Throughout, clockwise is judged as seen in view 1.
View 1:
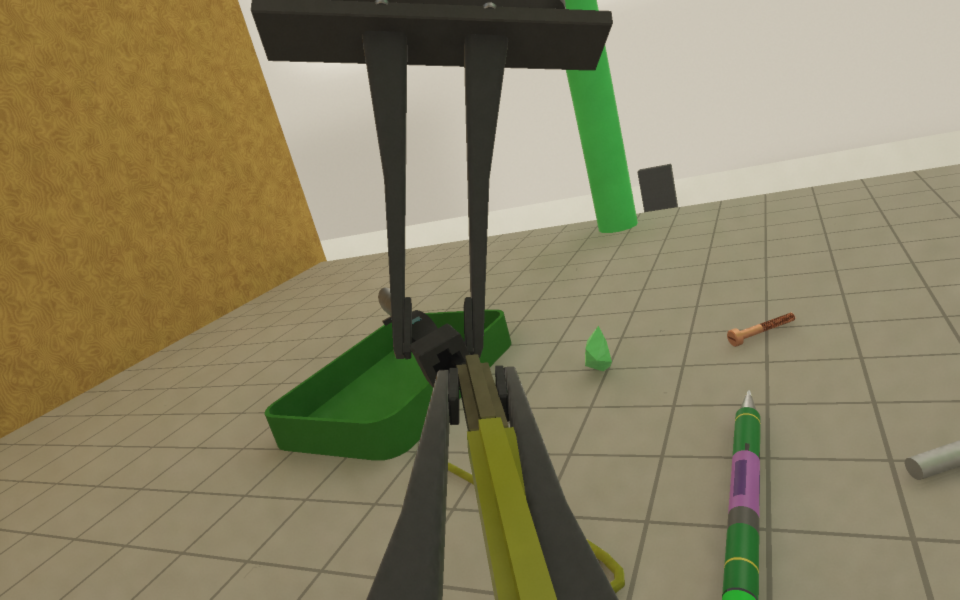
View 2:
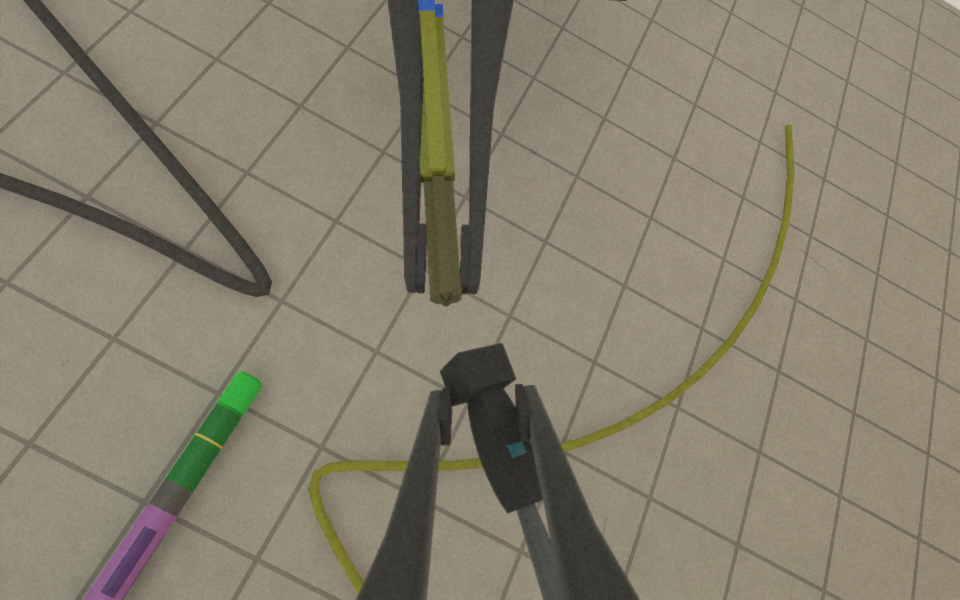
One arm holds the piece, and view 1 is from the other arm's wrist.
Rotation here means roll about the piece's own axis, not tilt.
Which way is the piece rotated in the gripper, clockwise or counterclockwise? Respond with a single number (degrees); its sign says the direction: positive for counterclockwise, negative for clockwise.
25
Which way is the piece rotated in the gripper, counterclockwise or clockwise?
Counterclockwise
